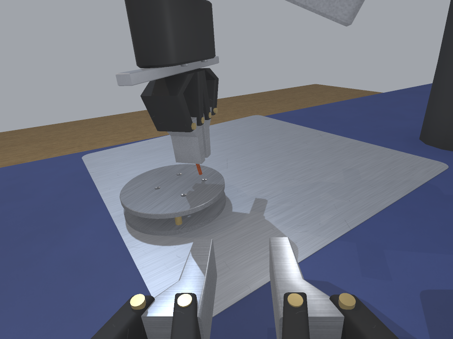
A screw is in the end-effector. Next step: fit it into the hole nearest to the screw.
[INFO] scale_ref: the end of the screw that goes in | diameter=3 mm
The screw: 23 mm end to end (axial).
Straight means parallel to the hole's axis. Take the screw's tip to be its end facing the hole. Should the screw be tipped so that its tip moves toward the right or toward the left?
Its tip should move toward the left.
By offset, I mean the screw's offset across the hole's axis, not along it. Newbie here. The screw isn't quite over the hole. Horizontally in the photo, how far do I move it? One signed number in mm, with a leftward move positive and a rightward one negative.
-2 mm
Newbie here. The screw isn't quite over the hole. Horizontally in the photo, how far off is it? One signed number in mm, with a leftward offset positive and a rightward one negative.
+2 mm
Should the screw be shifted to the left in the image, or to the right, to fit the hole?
It should be shifted to the right.
